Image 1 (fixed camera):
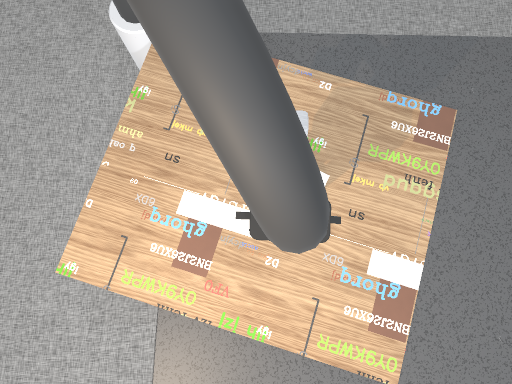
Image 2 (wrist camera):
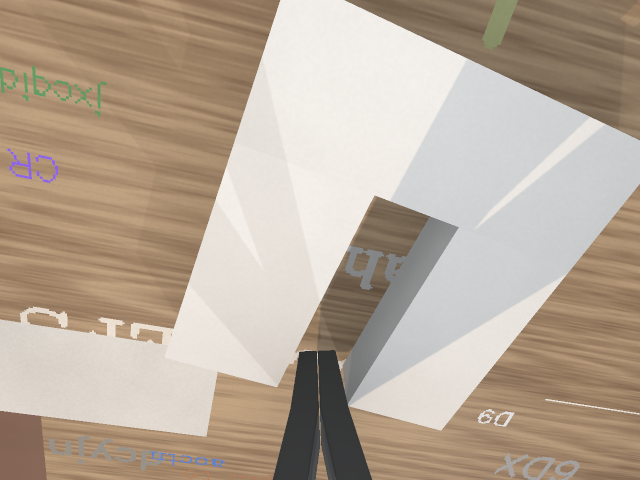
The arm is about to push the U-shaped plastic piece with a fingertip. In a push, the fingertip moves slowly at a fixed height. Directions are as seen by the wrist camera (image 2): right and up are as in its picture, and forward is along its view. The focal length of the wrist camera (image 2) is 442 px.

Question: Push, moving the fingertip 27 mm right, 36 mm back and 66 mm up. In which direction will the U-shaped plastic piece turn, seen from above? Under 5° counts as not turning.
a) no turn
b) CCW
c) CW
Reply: a
